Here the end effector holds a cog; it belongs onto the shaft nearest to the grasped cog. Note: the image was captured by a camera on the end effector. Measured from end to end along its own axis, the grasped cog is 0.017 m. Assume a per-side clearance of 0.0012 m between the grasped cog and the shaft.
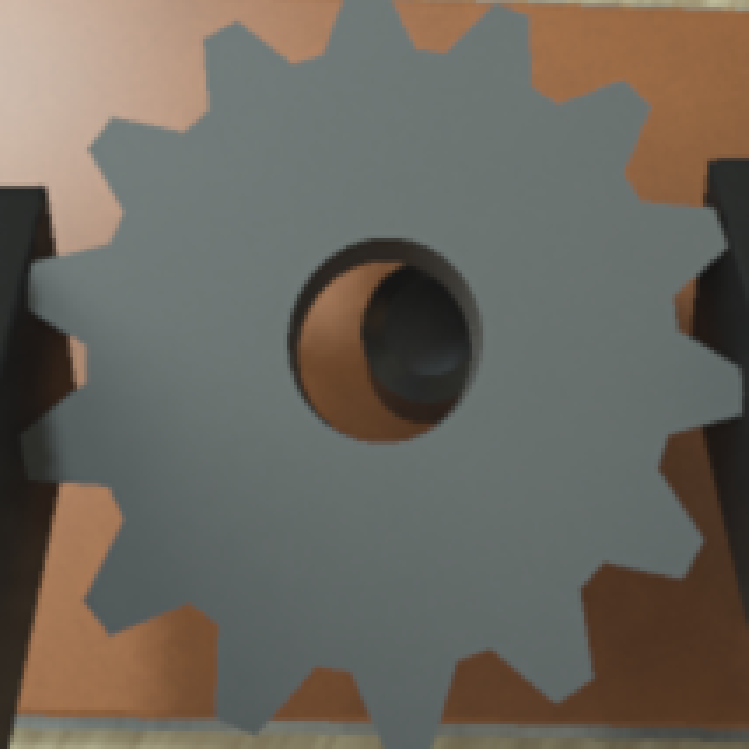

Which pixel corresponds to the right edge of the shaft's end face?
[476, 326]

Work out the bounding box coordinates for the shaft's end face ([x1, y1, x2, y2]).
[383, 278, 476, 374]

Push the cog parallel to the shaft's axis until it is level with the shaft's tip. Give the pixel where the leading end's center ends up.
[386, 356]

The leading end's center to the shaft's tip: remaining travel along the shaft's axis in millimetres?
Unclear from nearly end-on: about 0 to 11 mm. A side view would settle it.

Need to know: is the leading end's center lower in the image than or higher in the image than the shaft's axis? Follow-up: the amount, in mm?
lower, 3 mm

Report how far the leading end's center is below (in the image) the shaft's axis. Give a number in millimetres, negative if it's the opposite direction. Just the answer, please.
3

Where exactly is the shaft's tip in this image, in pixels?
[430, 325]

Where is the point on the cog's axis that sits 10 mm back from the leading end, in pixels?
[385, 343]

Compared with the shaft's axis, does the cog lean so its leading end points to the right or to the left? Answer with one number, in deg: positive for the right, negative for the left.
-0.7

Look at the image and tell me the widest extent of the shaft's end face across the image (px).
97 px

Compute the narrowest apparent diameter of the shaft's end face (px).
92 px

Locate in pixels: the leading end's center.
[385, 351]
